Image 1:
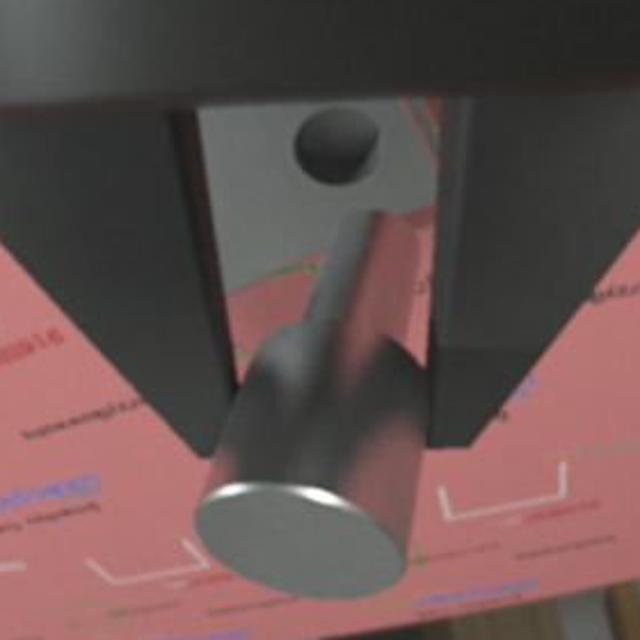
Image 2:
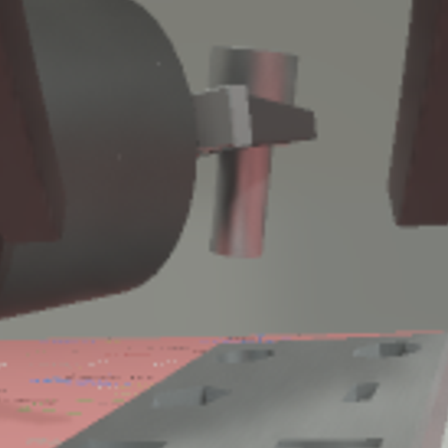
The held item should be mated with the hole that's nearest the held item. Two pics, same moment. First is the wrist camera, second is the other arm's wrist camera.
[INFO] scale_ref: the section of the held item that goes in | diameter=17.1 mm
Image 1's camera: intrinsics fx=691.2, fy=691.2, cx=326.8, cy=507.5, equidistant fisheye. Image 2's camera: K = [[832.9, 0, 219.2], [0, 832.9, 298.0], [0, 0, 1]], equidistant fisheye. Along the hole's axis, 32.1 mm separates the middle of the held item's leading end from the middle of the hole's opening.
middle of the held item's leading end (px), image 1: (375, 248)
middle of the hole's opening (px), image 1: (338, 147)
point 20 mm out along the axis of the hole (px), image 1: (342, 188)
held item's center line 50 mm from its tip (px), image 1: (320, 461)
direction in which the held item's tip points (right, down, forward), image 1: [0.20, -0.83, 0.53]
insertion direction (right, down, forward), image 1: [-0.02, -0.80, 0.59]
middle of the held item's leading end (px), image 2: (235, 252)
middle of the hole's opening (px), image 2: (244, 355)
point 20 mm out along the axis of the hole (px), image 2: (237, 293)
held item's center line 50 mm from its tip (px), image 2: (250, 95)
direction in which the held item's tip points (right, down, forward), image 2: [-0.09, 0.96, 0.25]
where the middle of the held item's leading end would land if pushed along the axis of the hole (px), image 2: (246, 350)
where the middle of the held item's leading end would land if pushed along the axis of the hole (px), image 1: (363, 173)
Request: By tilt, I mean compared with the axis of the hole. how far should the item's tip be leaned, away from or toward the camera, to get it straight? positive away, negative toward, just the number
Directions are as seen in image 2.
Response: -7°
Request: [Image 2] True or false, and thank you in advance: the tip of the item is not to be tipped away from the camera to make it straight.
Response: True
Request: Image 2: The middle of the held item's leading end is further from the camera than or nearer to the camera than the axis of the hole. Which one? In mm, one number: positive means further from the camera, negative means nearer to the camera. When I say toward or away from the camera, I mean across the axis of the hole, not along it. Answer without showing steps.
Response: +8.5
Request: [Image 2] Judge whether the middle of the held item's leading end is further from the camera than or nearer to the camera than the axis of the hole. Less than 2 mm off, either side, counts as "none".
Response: further
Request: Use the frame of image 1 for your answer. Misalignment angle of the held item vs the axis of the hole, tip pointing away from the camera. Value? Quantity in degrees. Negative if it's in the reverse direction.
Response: -2
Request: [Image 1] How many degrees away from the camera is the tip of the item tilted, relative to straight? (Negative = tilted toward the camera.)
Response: -2°
